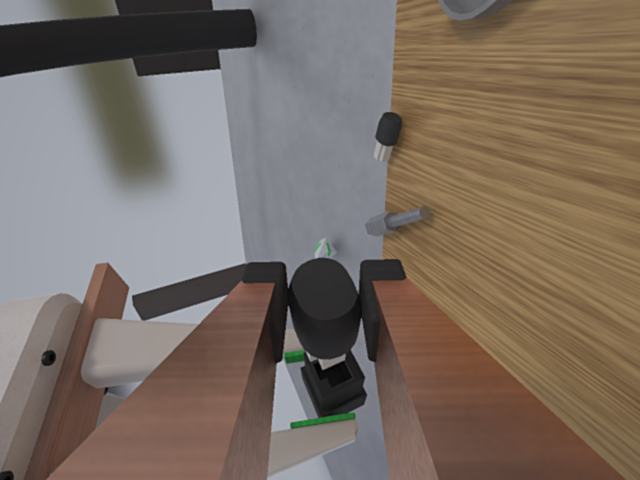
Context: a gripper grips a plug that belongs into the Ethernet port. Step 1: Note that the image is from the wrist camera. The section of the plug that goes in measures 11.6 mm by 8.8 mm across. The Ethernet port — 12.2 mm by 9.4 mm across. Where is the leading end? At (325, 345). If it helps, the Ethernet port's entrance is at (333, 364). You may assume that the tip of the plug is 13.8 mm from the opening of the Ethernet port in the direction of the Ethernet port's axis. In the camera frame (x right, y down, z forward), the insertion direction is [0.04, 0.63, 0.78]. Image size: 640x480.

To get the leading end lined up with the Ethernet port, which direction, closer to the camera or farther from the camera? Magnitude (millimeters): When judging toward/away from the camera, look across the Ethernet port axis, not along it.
0 mm
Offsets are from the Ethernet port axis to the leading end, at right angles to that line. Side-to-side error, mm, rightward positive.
-2 mm
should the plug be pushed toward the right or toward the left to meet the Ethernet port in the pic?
toward the right
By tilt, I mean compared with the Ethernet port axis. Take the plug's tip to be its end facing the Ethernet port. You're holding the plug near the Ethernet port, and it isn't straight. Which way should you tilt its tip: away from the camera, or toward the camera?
toward
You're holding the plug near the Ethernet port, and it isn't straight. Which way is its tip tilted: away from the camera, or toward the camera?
away
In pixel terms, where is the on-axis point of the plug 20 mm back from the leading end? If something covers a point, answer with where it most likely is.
(324, 315)
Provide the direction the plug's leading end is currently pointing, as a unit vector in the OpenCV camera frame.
[0.04, 0.59, 0.80]
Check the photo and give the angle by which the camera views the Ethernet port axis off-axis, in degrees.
19
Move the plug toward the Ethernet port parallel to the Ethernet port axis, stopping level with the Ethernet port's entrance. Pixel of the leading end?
(325, 363)
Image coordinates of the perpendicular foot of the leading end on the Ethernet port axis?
(333, 347)
